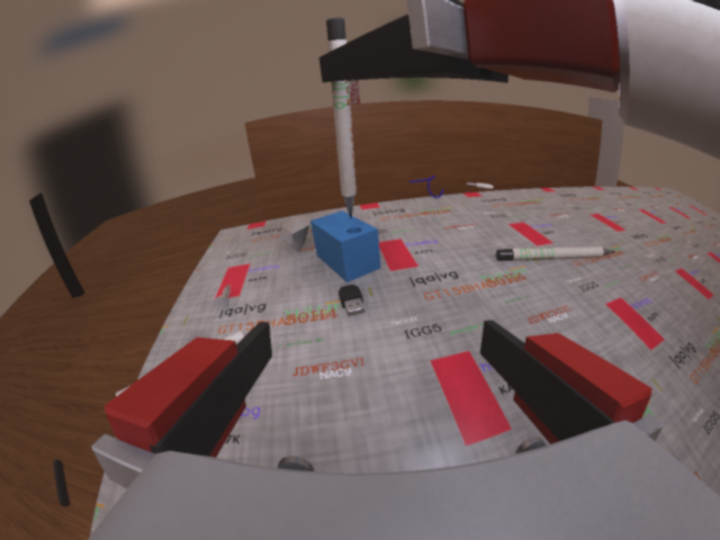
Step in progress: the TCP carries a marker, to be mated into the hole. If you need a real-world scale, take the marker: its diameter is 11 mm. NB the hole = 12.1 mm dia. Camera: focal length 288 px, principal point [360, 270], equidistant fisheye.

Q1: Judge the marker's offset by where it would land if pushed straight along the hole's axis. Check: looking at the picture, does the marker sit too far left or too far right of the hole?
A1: Too far left

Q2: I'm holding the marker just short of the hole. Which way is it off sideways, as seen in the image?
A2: Left.

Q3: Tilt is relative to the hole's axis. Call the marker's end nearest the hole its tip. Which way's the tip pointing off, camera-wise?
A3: Away from the camera.

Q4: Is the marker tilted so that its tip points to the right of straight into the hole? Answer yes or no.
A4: no
